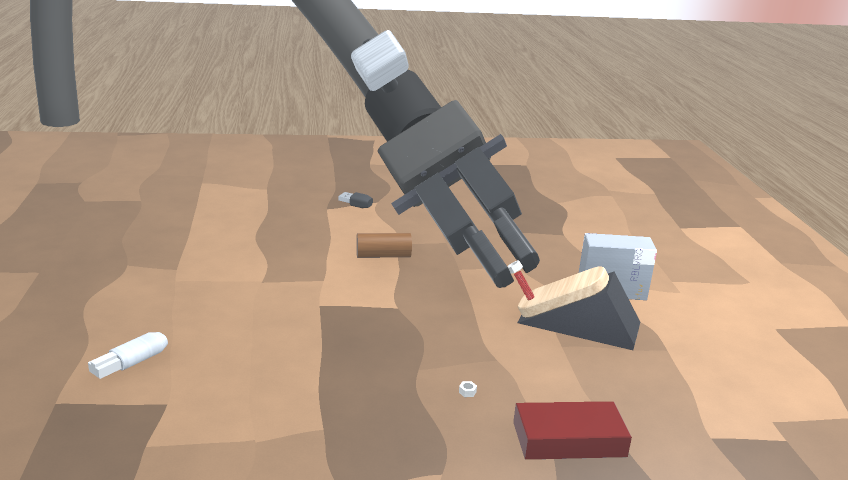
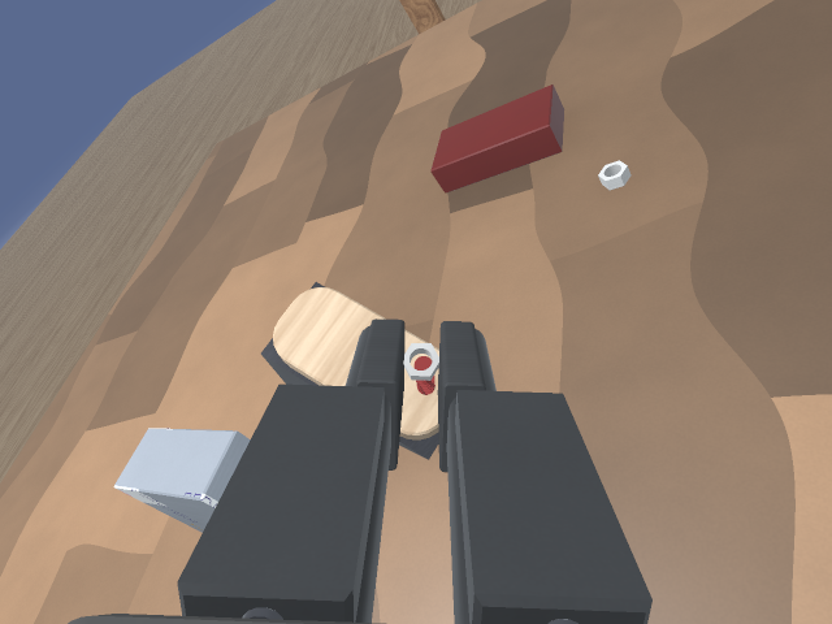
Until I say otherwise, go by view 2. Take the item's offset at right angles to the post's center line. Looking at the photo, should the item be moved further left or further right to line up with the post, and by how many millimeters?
Further right, 0.6 mm
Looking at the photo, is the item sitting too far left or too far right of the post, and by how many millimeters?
Too far left, 0.6 mm
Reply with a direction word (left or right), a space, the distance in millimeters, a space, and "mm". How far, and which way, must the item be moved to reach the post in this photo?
right 0.6 mm
